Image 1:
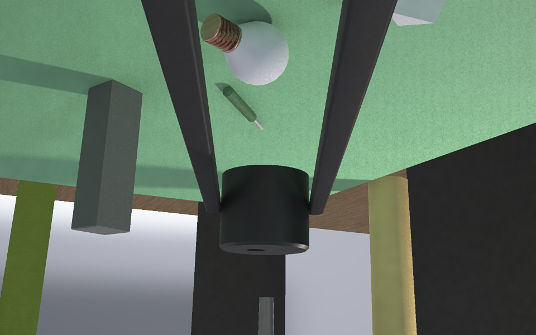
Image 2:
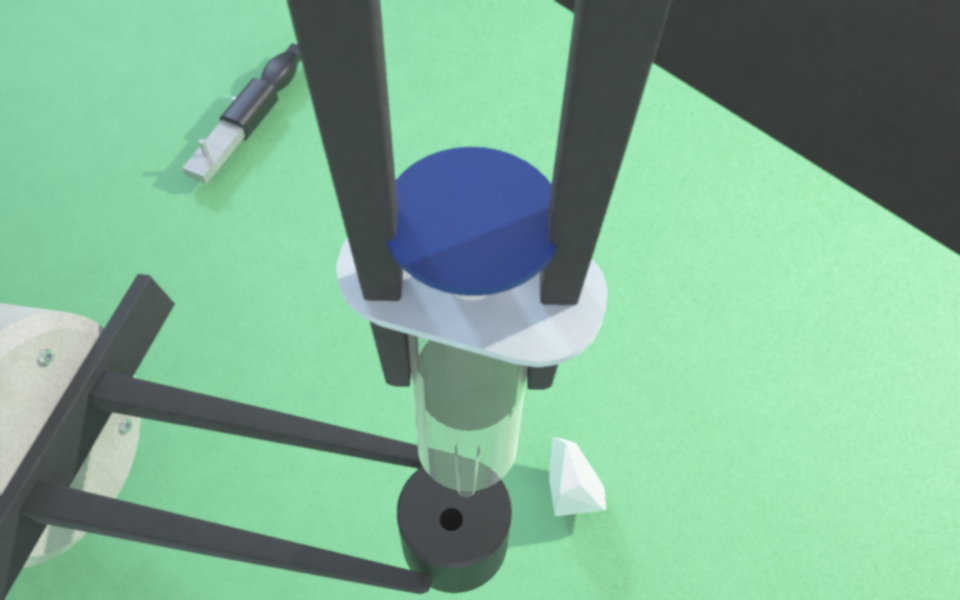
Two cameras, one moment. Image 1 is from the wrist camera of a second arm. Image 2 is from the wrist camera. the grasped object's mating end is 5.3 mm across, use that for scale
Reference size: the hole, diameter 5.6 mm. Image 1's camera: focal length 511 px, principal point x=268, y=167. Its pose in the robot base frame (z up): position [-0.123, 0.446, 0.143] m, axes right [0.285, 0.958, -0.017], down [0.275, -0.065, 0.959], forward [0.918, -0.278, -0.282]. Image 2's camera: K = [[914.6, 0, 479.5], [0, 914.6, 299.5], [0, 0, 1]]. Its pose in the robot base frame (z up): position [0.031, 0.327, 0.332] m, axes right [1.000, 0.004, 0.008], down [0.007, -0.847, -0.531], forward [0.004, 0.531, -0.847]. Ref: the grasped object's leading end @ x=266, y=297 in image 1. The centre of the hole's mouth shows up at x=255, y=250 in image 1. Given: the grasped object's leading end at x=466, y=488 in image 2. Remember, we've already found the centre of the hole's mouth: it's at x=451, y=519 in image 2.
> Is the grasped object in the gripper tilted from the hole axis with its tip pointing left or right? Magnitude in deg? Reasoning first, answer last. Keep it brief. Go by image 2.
Tip at x=466, y=488
50 mm back along its center line: x=468, y=385
If it were straight, that would be at x=466, y=388
The difference has a component of 2.1 px right
At about 5.63 px/mm, that's 2.1 / 5.63 = 0.4 mm
Its back end leans asin(0.4 / 50) = 0° that way
=> 0°
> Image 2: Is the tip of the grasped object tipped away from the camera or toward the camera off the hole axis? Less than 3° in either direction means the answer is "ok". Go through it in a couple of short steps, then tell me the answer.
If it were straight, the grasped object would be seen about 20° from end-on
It's seen about 21° from end-on
Its back end leans 21 - 20 = 1° away from the camera, so its tip points toward the camera
=> ok
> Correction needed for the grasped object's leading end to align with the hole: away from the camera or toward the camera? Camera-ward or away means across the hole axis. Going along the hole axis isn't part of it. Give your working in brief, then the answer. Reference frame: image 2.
Image 2: tip at x=466, y=488, hole at x=451, y=519
Image 1: tip at x=266, y=297, hole at x=255, y=250
Let g be the gap along the axis, d the offset away from image 2's camera, and s the offset to the right in image 2
s ≈ 3.5 mm
In image 2 it looks 6.6 mm out along the axis: 0.32 g + 0.95 d - 0.02 s = 6.6
In image 1 it looks 14.0 mm out along the axis: 0.99 g - 0.04 d + 0.11 s = 14.0
Solving: g = 13.8 mm, d = 2.4 mm
=> Toward
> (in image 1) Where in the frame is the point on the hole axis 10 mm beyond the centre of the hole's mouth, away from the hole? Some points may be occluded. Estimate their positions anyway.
x=255, y=283
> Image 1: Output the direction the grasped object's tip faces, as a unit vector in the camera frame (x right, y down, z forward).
[0.00, -0.96, 0.27]
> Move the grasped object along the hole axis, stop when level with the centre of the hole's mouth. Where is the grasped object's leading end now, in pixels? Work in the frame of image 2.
x=466, y=509
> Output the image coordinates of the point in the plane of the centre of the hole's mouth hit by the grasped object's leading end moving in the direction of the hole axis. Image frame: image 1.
x=267, y=251
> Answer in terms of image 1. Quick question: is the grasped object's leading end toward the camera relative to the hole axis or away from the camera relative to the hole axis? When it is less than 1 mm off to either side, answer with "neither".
Away
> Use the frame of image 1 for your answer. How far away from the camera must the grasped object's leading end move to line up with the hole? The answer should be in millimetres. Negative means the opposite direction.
-2.5
